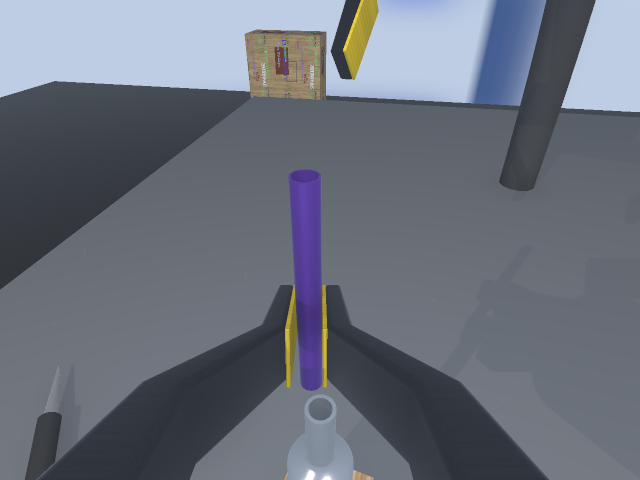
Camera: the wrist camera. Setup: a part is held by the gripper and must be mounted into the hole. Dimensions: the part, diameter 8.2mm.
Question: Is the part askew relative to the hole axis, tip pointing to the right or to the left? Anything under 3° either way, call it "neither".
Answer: neither
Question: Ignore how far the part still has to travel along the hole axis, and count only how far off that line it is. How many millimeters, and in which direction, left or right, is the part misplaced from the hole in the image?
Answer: 3 mm, left
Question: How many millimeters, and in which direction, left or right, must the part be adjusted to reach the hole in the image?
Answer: 3 mm, right
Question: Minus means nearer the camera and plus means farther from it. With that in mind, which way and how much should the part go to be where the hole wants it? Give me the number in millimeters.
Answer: -7 mm
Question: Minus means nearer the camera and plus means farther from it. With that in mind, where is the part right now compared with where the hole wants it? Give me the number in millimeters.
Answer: +7 mm
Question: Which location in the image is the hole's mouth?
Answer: (320, 408)
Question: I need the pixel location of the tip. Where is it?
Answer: (311, 380)
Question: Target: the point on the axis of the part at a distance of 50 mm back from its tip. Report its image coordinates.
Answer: (307, 275)
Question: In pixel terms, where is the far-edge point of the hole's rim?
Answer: (320, 397)
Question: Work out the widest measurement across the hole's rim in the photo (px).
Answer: 24 px
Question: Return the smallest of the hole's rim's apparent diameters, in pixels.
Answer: 22 px
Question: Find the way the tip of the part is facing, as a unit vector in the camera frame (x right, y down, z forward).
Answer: [0.01, 0.83, 0.56]
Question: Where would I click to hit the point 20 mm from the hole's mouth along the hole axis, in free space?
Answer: (320, 374)
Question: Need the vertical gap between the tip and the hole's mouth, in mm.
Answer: 7 mm
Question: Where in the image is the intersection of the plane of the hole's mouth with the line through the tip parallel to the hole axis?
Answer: (311, 392)
